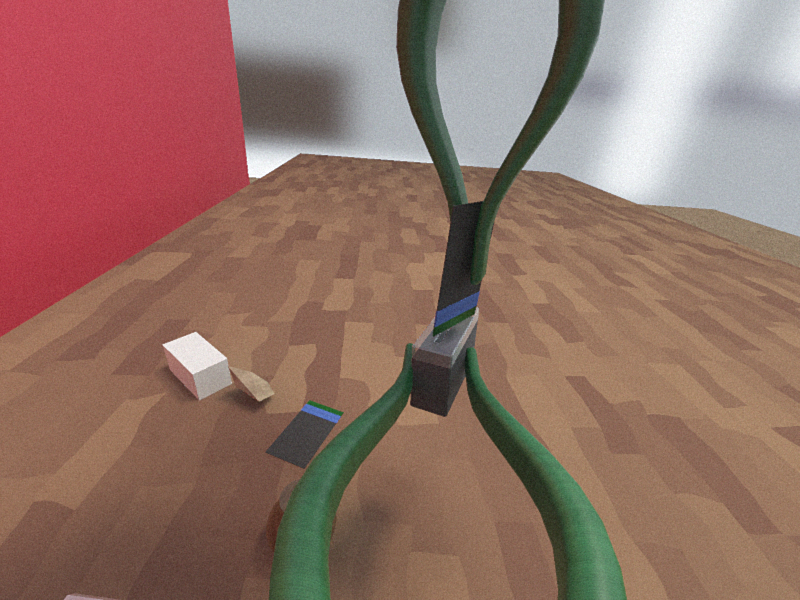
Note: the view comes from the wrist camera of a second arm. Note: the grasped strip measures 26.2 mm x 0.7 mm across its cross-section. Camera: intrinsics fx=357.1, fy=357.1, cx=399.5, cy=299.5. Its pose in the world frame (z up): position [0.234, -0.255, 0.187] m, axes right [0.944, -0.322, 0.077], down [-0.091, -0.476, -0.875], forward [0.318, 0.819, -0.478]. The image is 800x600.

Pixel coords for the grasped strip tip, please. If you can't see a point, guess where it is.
(454, 324)

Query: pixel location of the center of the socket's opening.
(449, 324)

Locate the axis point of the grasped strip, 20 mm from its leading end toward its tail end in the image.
(464, 275)

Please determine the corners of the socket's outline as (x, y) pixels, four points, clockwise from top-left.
(456, 309), (461, 310), (439, 342), (434, 341)

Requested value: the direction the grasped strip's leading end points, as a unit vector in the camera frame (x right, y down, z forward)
[-0.09, 0.89, 0.46]

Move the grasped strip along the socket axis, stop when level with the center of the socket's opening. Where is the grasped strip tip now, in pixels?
(454, 325)

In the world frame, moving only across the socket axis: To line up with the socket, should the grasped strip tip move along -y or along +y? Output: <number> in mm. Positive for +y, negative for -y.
+1.4

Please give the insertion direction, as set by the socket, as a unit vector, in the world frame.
[0.04, -0.08, -1.00]

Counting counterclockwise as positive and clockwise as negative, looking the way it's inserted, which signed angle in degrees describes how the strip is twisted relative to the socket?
-19°

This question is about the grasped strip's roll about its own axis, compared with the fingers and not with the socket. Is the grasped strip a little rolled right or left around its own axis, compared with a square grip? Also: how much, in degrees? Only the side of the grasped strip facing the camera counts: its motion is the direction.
19 degrees left

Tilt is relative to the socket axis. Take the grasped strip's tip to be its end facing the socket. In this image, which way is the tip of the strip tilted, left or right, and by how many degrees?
Left, 5 degrees

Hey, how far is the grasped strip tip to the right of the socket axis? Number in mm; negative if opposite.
+2.1

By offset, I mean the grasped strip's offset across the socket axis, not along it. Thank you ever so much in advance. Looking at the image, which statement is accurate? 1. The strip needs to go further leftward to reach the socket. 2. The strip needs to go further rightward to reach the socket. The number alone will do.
1

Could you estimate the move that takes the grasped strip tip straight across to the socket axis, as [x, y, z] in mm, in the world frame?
[-1.7, 1.4, -0.2]

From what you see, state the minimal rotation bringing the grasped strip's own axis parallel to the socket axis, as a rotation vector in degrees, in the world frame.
[-3, -3, 0]

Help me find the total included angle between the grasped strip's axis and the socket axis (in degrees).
5
